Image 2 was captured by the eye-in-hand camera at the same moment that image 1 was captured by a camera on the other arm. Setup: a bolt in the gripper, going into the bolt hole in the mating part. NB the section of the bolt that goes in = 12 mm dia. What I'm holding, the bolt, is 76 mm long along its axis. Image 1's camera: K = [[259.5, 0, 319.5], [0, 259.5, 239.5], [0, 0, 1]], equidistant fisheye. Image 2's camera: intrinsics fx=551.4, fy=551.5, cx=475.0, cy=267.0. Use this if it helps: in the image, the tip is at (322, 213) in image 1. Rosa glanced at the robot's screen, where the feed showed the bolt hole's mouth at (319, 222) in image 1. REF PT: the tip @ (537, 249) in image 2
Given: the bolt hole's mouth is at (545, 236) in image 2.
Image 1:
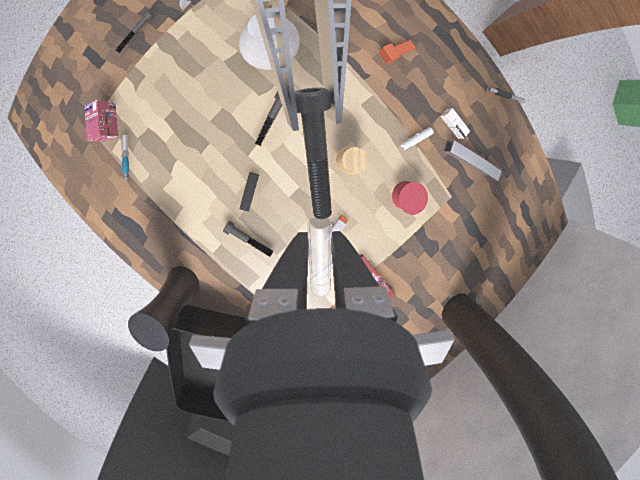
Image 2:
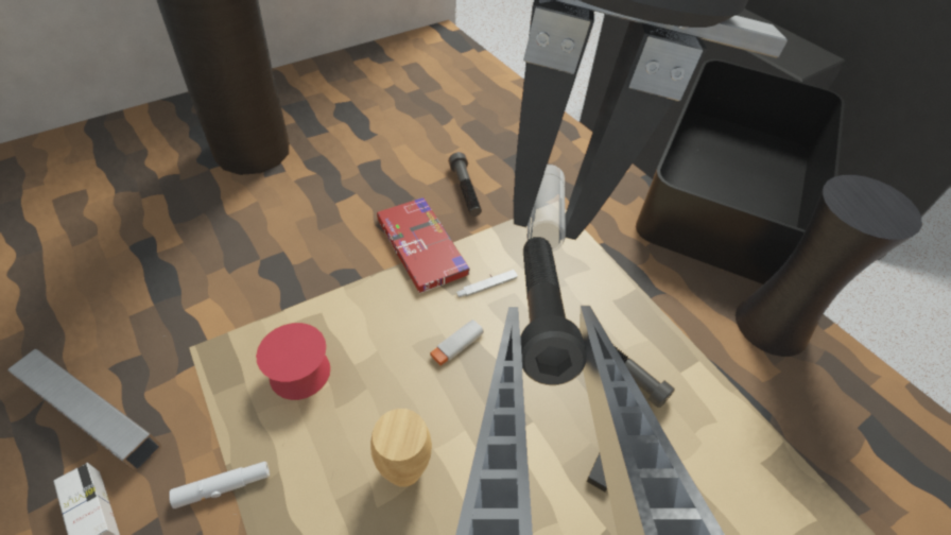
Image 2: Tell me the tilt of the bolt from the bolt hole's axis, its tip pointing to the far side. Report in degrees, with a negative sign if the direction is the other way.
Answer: 5
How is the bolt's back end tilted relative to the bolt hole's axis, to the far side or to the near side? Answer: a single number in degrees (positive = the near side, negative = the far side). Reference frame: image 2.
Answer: 5
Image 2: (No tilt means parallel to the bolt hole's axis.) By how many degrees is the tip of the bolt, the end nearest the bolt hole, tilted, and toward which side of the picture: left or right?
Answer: 5° to the left
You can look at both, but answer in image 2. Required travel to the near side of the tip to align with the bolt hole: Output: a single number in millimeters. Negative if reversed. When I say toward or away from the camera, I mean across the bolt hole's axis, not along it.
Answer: 4.2
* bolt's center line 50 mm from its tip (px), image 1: (315, 139)
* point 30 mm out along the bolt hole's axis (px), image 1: (318, 177)
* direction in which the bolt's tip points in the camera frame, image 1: [0.08, 0.72, 0.68]
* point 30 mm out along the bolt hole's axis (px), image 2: (543, 276)
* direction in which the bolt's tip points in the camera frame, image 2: [0.04, -0.44, 0.90]
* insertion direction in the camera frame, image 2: [0.13, -0.51, 0.85]
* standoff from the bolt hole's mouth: 3.2 mm
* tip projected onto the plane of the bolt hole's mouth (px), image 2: (537, 245)
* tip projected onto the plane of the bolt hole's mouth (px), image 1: (322, 218)
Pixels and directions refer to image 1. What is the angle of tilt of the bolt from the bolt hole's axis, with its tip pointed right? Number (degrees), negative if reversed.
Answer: 4
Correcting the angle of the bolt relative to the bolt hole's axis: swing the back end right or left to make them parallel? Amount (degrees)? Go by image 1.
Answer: right, 4 degrees
